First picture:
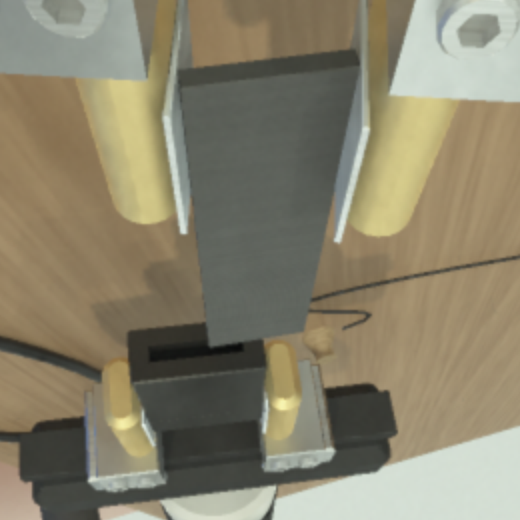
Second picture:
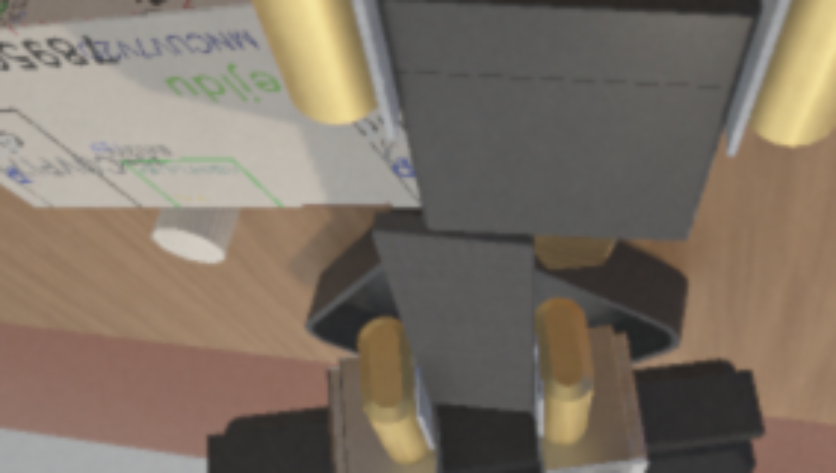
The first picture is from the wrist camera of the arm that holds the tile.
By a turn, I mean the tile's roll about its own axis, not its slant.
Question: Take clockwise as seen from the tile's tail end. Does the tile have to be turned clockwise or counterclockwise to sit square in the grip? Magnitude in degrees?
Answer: clockwise, 13°
